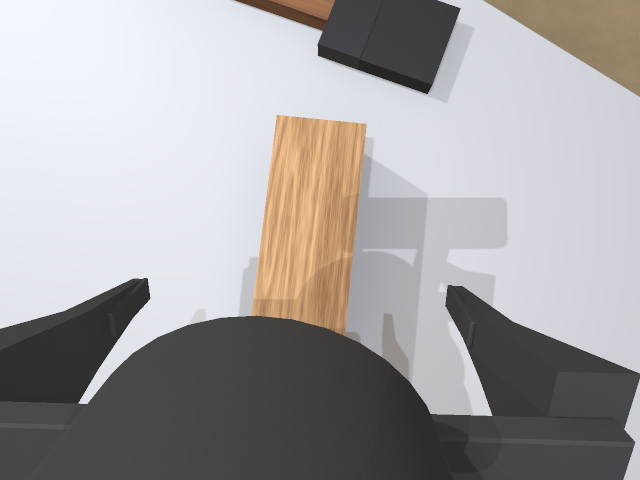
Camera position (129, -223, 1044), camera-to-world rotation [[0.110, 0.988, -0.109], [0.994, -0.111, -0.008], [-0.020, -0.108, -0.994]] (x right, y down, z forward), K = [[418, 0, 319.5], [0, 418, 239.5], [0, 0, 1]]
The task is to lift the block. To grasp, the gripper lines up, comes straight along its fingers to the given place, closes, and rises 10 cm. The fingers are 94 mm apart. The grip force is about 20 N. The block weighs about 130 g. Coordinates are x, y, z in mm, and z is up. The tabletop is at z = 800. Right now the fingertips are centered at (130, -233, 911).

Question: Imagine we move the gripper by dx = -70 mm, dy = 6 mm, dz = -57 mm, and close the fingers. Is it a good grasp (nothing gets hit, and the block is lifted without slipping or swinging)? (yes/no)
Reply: no
